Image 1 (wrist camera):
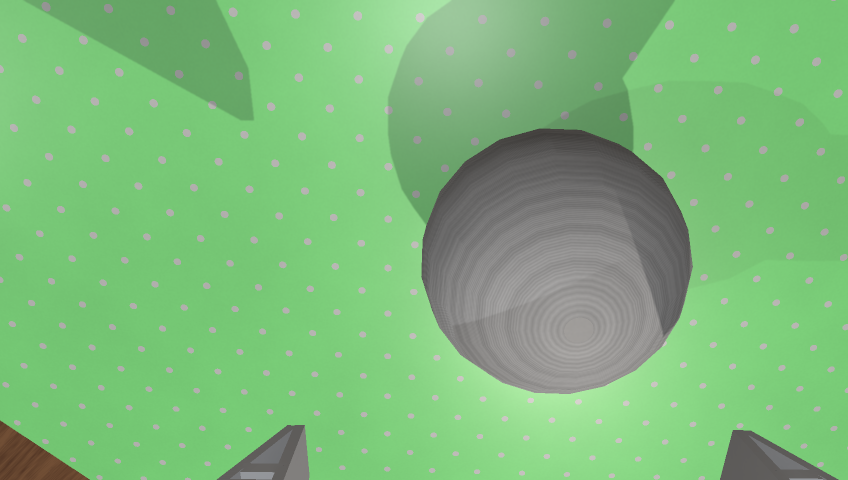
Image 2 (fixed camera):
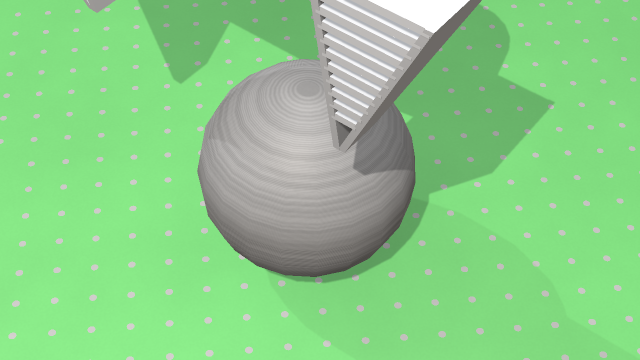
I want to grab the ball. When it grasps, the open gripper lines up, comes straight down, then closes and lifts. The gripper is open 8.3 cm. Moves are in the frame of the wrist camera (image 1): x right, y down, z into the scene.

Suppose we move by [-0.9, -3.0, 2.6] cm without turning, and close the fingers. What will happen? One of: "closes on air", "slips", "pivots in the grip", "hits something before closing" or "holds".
hits something before closing

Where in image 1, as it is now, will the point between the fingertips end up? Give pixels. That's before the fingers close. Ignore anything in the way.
[463, 290]

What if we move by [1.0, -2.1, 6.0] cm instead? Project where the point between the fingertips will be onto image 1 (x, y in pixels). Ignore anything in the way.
[519, 313]

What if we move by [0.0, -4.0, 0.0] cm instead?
[515, 250]
